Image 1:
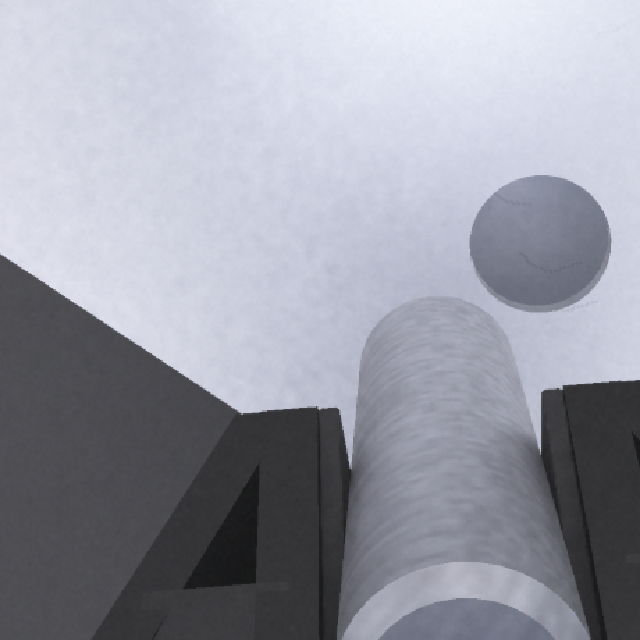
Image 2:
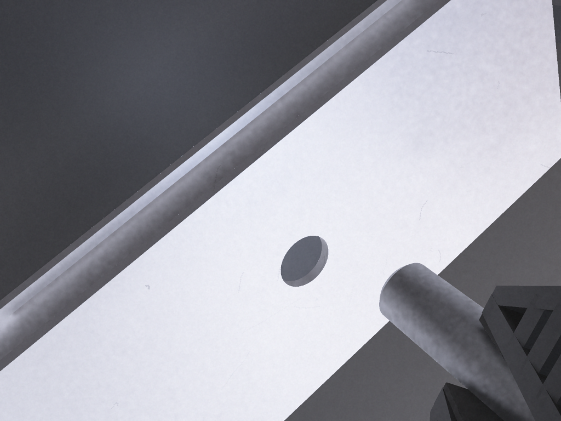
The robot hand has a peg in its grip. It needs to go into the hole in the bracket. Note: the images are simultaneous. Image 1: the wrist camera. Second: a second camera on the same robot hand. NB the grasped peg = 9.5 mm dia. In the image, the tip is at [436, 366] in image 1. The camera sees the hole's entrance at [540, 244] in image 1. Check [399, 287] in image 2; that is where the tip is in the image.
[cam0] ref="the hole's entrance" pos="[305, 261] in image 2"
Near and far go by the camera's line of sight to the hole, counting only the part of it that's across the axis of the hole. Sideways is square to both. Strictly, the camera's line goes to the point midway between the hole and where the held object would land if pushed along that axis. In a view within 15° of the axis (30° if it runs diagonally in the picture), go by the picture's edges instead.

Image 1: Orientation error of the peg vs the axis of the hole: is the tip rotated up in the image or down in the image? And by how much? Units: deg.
0°
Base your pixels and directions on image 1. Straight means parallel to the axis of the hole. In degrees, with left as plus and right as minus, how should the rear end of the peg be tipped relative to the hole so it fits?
+2°
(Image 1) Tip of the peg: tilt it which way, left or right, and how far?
2° to the right
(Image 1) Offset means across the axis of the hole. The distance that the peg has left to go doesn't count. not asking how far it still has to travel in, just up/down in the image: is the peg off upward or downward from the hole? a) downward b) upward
a
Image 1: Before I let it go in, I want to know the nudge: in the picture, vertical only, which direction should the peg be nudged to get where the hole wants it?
Up
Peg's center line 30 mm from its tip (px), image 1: [456, 582]
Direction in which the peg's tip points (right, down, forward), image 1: [0.04, -0.26, 0.96]
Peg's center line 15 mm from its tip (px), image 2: [478, 349]
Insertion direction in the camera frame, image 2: [-0.54, -0.41, 0.74]
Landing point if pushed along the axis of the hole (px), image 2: [311, 221]
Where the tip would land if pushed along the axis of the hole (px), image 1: [437, 277]
